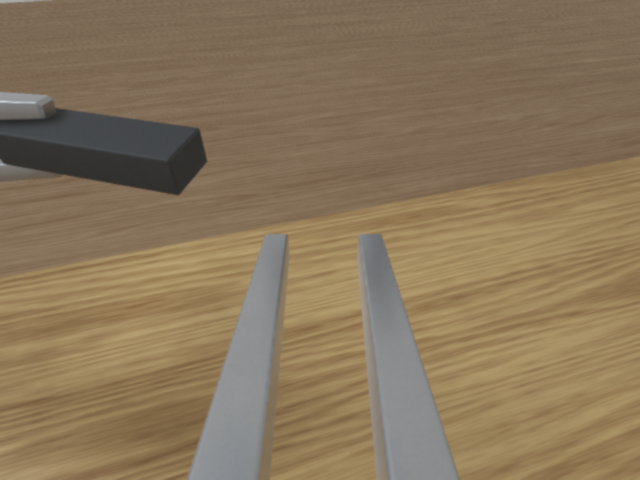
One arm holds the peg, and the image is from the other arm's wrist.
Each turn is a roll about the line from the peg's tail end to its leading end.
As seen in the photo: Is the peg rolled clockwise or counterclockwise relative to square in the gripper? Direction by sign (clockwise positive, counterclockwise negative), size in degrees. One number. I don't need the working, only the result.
-11

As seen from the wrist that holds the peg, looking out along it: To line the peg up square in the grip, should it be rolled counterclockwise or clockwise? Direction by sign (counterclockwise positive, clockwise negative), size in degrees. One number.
11

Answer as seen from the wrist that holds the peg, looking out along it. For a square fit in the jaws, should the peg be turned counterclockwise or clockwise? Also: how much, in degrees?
counterclockwise, 11°

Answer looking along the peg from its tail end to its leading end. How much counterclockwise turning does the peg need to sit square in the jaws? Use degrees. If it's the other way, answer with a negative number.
11
